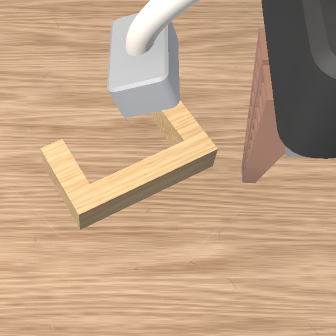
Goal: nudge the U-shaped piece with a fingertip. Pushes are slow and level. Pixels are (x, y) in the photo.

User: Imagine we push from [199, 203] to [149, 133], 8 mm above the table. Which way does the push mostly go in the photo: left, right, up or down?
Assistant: up

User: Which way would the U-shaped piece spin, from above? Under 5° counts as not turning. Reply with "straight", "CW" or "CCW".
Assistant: CCW
